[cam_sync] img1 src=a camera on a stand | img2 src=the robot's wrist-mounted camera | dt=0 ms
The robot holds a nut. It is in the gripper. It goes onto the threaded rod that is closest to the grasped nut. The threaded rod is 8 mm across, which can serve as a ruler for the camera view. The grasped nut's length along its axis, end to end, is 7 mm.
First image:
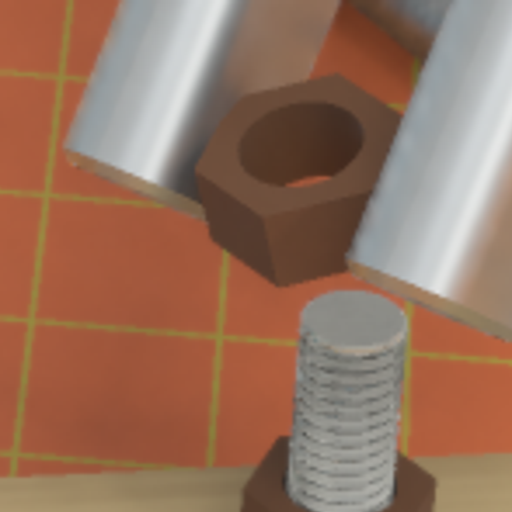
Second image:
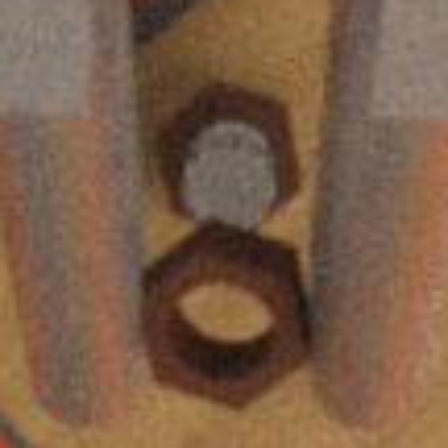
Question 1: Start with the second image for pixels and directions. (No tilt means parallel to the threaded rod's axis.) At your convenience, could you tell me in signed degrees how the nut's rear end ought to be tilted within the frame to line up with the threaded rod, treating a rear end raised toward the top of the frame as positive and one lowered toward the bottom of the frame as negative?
+14°
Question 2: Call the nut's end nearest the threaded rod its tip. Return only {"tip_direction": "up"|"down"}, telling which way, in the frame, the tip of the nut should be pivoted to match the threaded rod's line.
{"tip_direction": "down"}
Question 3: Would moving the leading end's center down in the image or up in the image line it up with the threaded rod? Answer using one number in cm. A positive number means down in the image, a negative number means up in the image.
-0.68
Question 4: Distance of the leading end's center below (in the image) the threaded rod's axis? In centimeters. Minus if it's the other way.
0.68
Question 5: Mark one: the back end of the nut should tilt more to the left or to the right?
right
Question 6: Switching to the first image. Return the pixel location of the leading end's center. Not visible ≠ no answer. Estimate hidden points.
(316, 218)
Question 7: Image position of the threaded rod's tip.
(354, 317)
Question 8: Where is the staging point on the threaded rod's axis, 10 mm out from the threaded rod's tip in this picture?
(364, 199)
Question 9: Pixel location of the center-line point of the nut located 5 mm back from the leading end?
(304, 163)
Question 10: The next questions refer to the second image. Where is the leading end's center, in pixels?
(229, 295)
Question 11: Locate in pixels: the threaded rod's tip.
(229, 189)
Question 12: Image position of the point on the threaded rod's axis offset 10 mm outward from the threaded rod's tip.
(229, 209)
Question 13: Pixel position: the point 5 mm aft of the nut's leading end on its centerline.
(223, 322)
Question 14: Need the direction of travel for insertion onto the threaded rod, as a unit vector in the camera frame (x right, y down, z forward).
[-0.03, -0.25, 0.97]
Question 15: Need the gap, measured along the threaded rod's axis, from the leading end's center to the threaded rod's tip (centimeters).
1.19 cm
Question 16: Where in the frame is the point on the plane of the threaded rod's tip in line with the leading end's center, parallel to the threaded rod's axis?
(229, 266)
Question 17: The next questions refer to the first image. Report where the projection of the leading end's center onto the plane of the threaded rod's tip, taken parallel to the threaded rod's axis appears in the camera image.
(305, 361)
